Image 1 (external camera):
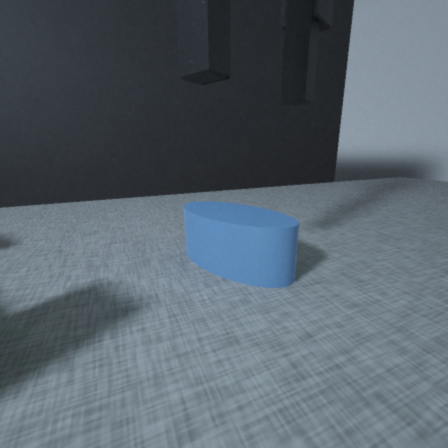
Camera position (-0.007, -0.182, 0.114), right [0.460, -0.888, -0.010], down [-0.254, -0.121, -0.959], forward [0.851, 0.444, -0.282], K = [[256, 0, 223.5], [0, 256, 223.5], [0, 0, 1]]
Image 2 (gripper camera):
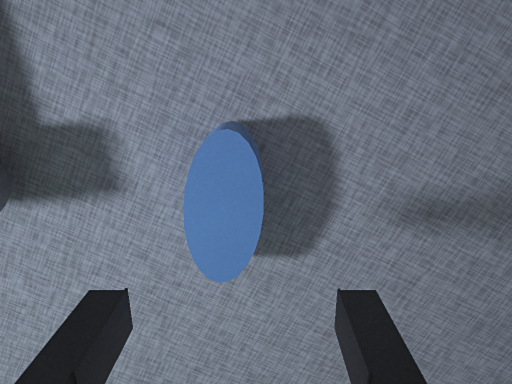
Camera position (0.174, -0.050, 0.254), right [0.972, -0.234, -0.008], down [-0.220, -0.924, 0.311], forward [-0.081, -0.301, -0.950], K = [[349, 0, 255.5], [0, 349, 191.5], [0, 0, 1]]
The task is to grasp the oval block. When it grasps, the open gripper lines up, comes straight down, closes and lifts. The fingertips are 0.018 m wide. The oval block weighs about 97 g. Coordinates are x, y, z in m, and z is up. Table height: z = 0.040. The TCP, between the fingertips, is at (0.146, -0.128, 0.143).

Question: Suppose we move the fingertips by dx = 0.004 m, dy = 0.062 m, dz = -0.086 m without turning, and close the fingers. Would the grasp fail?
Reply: Yes

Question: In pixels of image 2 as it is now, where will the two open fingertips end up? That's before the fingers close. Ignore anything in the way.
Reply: (153, 118) and (291, 117)

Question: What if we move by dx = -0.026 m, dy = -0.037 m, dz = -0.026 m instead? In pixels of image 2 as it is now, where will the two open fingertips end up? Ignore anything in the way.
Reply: (124, 347) and (283, 348)

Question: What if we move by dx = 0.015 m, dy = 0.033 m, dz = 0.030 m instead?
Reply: (102, 266) and (397, 266)

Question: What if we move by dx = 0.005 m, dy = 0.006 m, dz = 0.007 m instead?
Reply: (131, 304) and (350, 304)

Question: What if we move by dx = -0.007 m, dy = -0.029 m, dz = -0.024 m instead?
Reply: (154, 328) and (319, 328)

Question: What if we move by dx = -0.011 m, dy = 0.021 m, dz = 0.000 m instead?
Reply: (82, 267) and (297, 267)

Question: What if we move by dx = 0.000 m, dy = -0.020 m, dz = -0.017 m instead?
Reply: (160, 322) and (335, 322)

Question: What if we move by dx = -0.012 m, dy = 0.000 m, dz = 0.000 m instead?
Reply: (101, 314) and (305, 314)

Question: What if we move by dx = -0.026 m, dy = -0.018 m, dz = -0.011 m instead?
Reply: (97, 337) and (277, 337)
